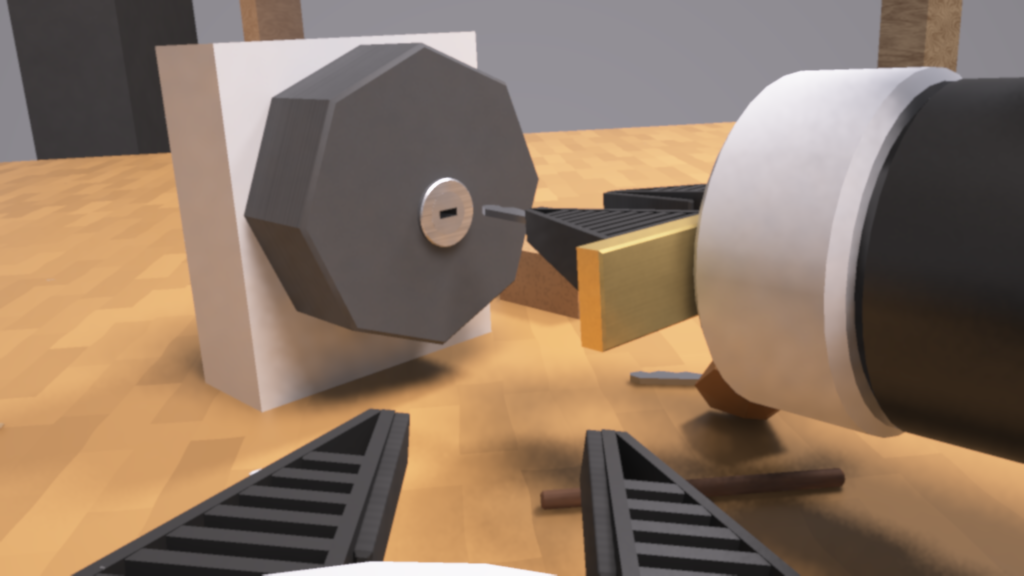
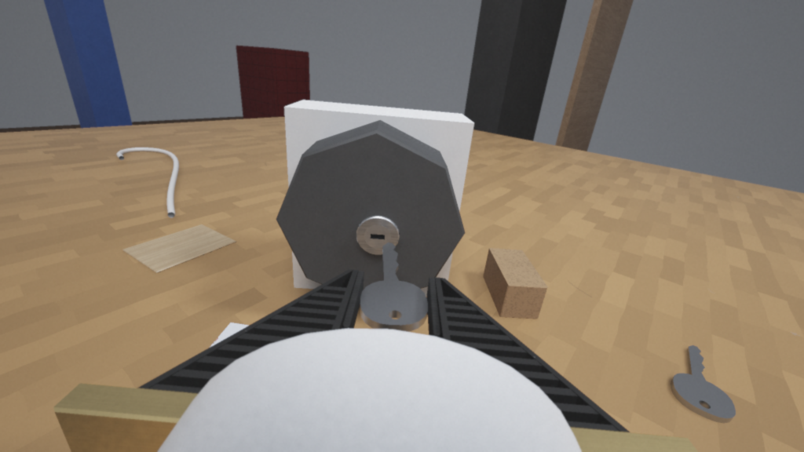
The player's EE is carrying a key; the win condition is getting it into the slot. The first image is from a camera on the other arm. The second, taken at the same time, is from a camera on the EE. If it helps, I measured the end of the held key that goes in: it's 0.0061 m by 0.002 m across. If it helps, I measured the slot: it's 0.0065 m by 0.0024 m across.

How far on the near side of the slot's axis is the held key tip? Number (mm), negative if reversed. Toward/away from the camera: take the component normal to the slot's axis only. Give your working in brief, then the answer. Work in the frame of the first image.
The first image: tip at (484, 208), slot at (448, 213)
The second image: tip at (389, 244), slot at (377, 236)
Let g be the gap along the axis, d the offset away from the first image's camera, and s the offset downward in the first image
s ≈ -2.8 mm
In the first image it looks 9.8 mm out along the axis: 0.66 g + 0.76 d + 0.01 s = 9.8
In the second image it looks 5.5 mm across the axis (right is positive): 0.97 d - 0.24 s = 5.5
Solving: g = 9.2 mm, d = 5.0 mm
Answer: -5.0
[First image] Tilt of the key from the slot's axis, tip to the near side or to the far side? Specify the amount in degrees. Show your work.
If it were straight, the key would be seen about 43° from end-on
It's seen about 47° from end-on
Its rear end leans 47 - 43 = 4° to the far side, so its tip points to the near side
Answer: near side, 4°
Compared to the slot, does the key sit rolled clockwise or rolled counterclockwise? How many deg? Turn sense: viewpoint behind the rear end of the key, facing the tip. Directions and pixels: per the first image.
0°
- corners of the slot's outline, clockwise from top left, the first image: (439, 210), (456, 207), (457, 215), (439, 219)
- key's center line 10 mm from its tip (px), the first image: (511, 213)
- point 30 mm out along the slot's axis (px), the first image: (523, 225)
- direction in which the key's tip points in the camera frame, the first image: [-0.74, -0.19, 0.64]
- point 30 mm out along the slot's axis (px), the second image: (373, 272)
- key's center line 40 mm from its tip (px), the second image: (394, 307)
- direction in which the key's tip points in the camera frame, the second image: [-0.07, -0.46, 0.89]
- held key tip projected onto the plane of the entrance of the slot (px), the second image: (390, 235)
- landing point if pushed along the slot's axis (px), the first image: (462, 205)
